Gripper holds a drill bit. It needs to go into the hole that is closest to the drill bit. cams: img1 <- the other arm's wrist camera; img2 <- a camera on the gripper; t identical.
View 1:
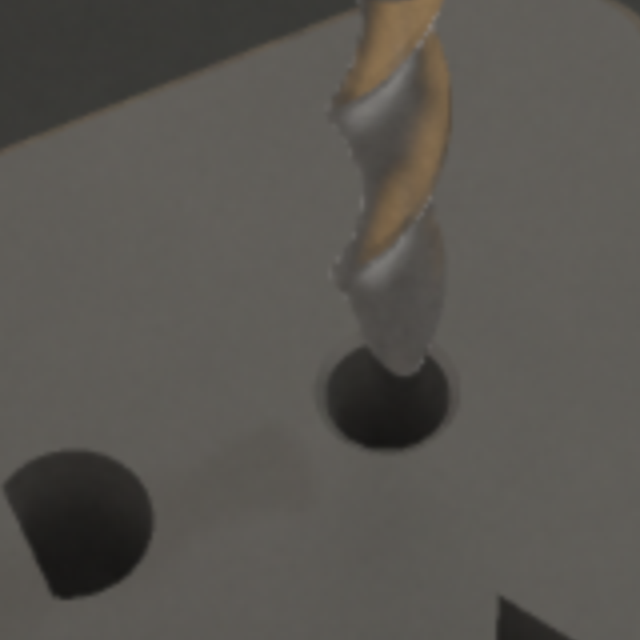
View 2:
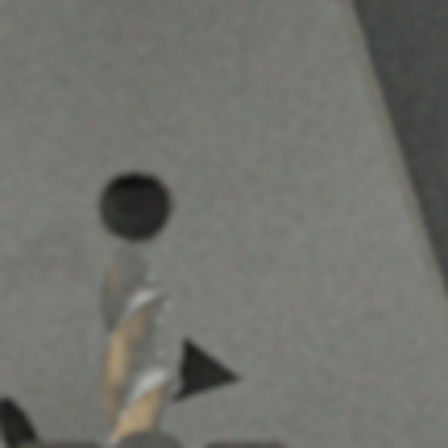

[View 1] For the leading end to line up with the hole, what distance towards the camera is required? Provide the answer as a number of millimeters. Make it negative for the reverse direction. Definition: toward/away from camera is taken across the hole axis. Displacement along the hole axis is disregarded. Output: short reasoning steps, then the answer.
View 1: leading end at (387, 328), hole at (387, 390)
View 2: leading end at (135, 272), hole at (135, 209)
Let g be the gap along the axis, d the offset away from view 1's camera, and s the offset to the right in view 1
s ≈ 0.1 mm
In view 1 it looks 3.6 mm out along the axis: 0.49 g + 0.87 d = 3.6
In view 2 it looks 6.1 mm out along the axis: 0.35 g - 0.94 d + 0.07 s = 6.1
Solving: g = 11.4 mm, d = -2.3 mm
Final answer: -2.3
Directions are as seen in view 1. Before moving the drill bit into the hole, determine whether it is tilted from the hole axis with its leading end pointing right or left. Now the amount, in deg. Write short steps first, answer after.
Leading end at (387, 328)
30 mm back along its center line: (389, 41)
If it were straight, that would be at (378, 36)
The difference has a component of 11.0 px right
At about 19.4 px/mm, that's 11.0 / 19.4 = 0.6 mm
Its back end leans asin(0.6 / 30) = 1° that way, so its leading end points left
Final answer: Left, 1°
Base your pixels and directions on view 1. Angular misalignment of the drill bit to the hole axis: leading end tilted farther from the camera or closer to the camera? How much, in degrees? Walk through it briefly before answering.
Leading end at (387, 328)
30 mm back along its center line: (389, 41)
If it were straight, that would be at (378, 36)
The difference has a component of 5.0 px closer to the camera
At about 15.9 px/mm, that's 5.0 / 15.9 = 0.3 mm
Its back end leans asin(0.3 / 30) = 1° that way, so its leading end points farther from the camera
Final answer: Farther, 1°
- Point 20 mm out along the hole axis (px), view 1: (381, 219)
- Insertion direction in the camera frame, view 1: [0.07, 0.55, 0.83]
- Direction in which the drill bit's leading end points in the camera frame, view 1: [0.05, 0.54, 0.84]
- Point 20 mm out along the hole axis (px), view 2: (136, 284)
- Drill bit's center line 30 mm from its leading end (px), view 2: (143, 415)
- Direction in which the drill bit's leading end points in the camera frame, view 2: [-0.03, -0.39, 0.92]
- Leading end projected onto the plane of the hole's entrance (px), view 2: (134, 230)
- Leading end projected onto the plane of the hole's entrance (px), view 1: (390, 423)
